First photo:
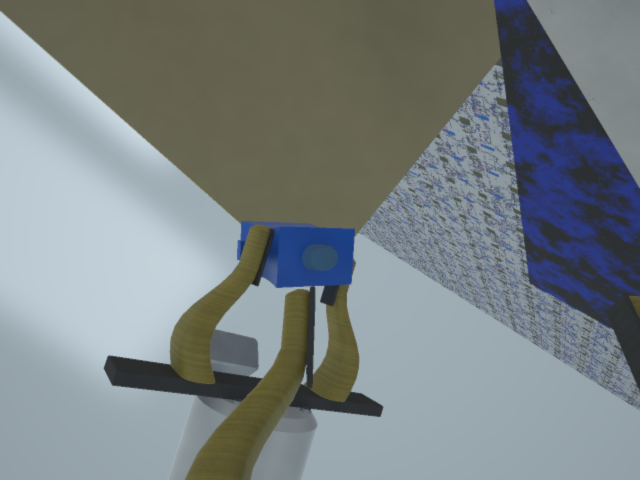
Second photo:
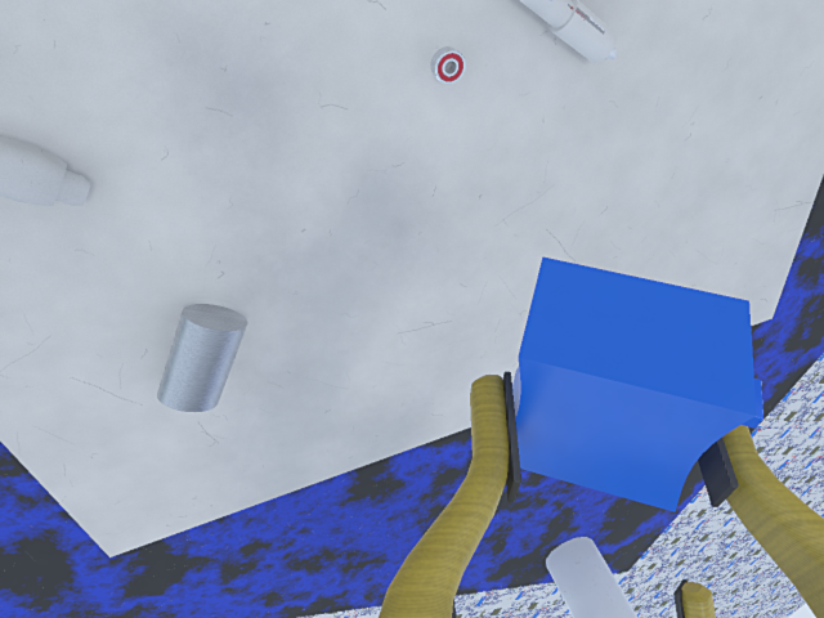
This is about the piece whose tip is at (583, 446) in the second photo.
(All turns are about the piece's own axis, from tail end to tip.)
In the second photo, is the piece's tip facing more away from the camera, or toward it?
Away
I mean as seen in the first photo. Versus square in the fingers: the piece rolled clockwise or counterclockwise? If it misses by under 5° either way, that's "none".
Counterclockwise
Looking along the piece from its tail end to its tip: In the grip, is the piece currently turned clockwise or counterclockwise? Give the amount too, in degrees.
Clockwise, 16.0°
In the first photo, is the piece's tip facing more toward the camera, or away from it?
Toward
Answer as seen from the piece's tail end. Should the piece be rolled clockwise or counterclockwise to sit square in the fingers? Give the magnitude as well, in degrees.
Counterclockwise, 16.0°
